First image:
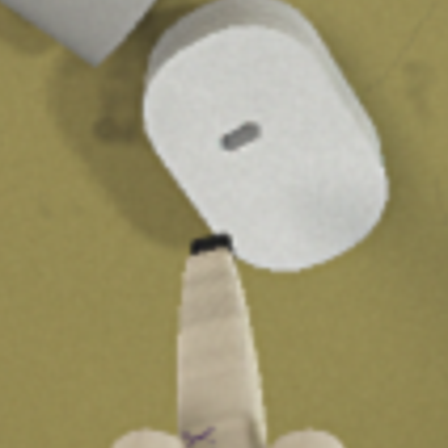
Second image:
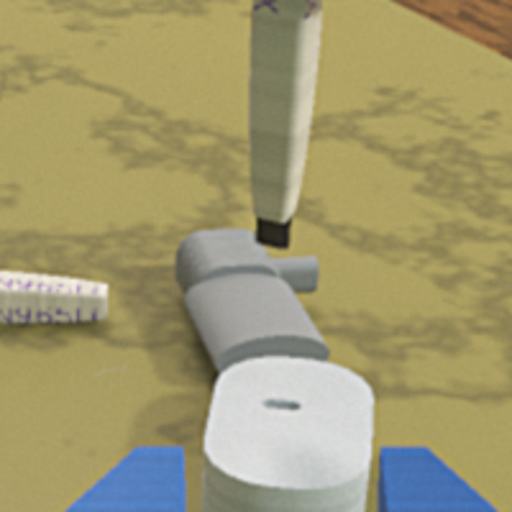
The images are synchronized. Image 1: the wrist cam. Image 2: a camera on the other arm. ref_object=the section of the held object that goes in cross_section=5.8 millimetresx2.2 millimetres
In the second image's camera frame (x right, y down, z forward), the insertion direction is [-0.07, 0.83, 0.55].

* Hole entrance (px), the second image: (281, 403)
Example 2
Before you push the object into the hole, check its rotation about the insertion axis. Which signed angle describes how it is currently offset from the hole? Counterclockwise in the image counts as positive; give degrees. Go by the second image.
-16°
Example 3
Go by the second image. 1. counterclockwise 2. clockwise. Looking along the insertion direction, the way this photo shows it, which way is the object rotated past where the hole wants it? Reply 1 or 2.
2
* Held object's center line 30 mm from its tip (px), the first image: (220, 393)
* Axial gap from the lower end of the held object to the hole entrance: 28.6 mm
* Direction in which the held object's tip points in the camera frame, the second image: [-0.06, 0.78, 0.62]
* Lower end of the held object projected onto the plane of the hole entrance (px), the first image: (212, 140)
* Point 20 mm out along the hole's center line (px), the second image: (289, 299)
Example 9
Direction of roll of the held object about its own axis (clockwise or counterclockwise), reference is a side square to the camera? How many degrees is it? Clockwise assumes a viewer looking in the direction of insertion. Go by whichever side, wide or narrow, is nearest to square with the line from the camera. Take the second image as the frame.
Can't tell exactly from this view: probably between 34 deg clockwise and 1 deg clockwise. A closer look or another angle would help.
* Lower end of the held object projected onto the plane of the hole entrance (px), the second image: (260, 396)
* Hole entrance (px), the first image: (239, 138)
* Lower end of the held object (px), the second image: (272, 244)
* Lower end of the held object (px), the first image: (210, 241)
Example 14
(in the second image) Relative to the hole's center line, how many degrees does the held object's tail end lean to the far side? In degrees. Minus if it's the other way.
-5
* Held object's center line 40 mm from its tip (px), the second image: (287, 3)
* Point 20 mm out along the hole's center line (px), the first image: (241, 206)
